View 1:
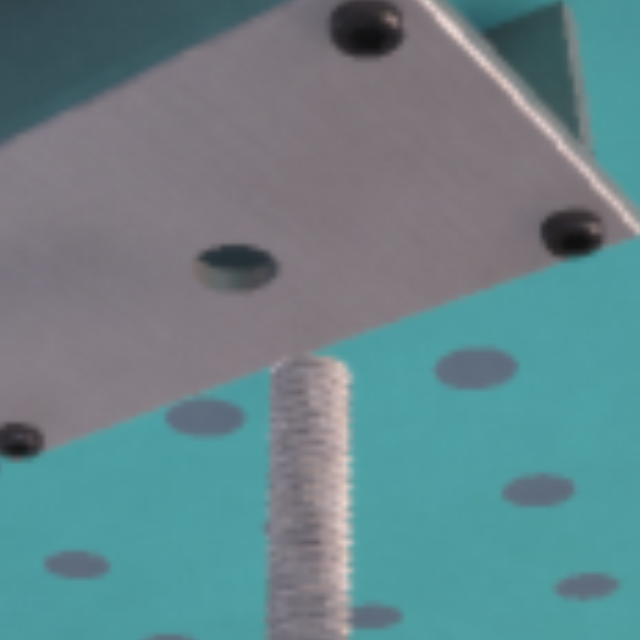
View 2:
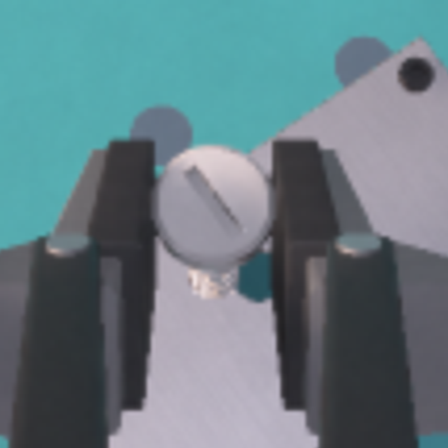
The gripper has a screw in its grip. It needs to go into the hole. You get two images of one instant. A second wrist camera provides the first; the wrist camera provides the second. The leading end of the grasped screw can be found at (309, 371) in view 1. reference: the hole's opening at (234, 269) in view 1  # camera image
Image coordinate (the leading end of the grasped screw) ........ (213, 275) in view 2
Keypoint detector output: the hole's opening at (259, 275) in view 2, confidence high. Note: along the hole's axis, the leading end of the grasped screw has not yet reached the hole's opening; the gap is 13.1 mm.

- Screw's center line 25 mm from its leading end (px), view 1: (307, 616)
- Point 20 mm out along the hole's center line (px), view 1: (235, 443)
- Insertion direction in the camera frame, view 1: [0.03, -0.94, 0.34]
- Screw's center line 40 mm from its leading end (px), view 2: (213, 217)
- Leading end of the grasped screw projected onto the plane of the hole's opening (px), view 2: (215, 286)
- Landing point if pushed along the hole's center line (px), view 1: (306, 258)

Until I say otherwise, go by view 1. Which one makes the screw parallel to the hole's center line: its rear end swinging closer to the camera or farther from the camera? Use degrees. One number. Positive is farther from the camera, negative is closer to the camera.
-3

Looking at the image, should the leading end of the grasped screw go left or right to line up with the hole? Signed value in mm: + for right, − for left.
-7.3

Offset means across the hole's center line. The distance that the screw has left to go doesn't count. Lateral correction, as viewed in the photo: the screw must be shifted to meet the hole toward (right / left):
Left

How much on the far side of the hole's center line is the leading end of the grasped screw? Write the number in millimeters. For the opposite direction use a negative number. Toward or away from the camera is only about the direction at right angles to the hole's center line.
-1.8

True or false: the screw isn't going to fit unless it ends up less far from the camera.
False

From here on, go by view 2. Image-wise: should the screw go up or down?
Up

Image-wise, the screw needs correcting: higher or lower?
Higher
